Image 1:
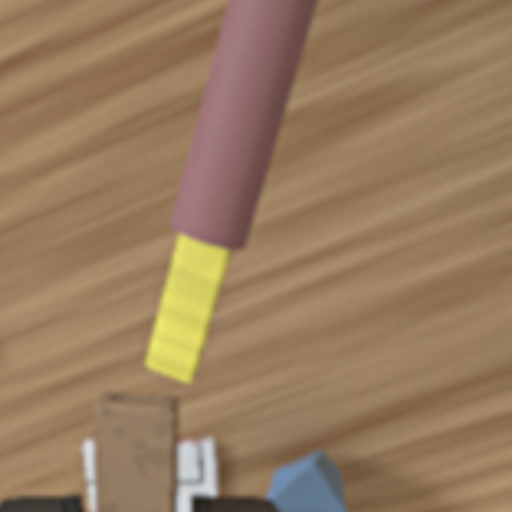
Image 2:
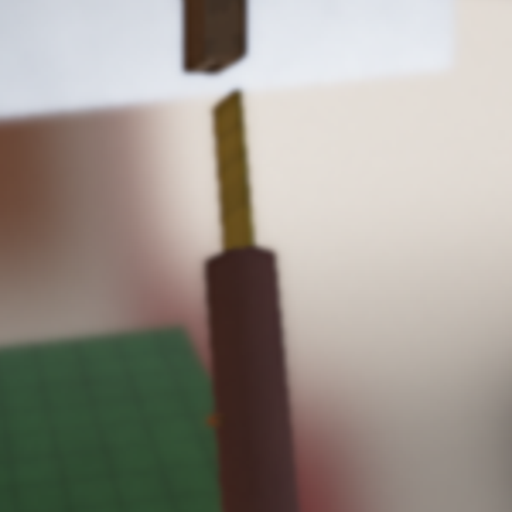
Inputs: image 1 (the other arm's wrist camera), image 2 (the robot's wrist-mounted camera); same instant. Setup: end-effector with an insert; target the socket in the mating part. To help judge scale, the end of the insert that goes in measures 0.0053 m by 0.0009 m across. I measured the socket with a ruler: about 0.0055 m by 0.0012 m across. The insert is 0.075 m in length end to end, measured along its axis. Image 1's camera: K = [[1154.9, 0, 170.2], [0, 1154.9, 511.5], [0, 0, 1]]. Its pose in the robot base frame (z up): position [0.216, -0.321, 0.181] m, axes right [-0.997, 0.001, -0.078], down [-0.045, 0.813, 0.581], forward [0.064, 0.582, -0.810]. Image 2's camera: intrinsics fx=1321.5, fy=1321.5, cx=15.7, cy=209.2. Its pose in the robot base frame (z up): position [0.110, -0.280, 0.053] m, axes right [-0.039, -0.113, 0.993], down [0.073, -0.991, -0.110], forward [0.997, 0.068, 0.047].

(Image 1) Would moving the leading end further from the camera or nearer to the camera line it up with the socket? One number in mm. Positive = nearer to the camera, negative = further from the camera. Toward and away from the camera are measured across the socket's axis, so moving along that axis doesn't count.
-1

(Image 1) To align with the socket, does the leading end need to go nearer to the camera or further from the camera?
Further

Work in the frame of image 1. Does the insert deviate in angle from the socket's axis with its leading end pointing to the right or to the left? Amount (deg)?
Left, 14 degrees

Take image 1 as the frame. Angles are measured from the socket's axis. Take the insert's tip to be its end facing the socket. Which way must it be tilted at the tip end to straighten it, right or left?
right

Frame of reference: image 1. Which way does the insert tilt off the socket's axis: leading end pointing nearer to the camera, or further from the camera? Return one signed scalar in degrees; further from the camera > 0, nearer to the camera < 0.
2

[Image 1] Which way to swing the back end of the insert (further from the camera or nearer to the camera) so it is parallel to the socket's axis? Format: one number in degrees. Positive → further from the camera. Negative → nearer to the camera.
2

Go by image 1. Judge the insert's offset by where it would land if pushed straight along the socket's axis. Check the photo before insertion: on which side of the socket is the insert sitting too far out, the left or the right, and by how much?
The right, 3 mm

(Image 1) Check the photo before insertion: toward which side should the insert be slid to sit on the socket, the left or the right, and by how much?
The left, 3 mm

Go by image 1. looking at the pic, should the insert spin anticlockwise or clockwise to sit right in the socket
anticlockwise

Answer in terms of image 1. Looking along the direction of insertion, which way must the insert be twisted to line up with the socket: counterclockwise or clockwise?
counterclockwise

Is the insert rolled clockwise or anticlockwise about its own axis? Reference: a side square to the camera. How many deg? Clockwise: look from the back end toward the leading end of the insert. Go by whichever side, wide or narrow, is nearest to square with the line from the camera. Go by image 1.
Can't tell exactly from this view: somewhere between 28 degrees clockwise and 2 degrees anticlockwise. I'd look again from closer, or from another side.
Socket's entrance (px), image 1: (136, 399)
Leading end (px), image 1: (169, 373)
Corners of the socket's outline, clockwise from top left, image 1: (111, 395), (163, 399), (161, 403), (109, 399)
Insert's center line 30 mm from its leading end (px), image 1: (253, 70)
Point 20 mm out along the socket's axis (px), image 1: (135, 204)
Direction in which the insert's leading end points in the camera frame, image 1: [-0.25, 0.83, 0.50]
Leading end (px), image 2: (226, 97)
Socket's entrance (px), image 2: (213, 68)
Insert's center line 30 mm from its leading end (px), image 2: (254, 440)
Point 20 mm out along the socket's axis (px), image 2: (215, 289)
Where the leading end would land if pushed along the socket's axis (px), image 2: (226, 61)
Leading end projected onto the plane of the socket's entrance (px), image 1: (169, 402)
